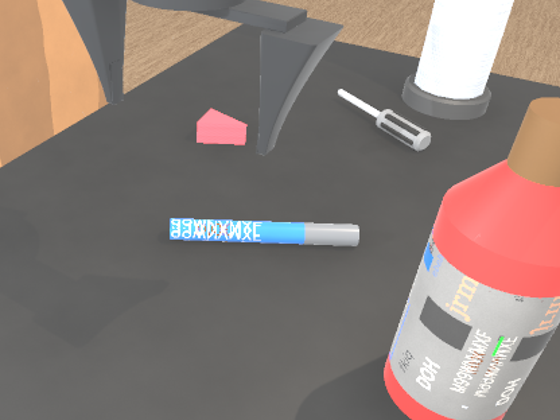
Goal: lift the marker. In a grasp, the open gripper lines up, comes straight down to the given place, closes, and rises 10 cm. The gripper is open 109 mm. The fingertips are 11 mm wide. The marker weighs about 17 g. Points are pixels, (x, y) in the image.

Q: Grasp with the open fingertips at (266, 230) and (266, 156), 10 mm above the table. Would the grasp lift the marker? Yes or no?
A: No
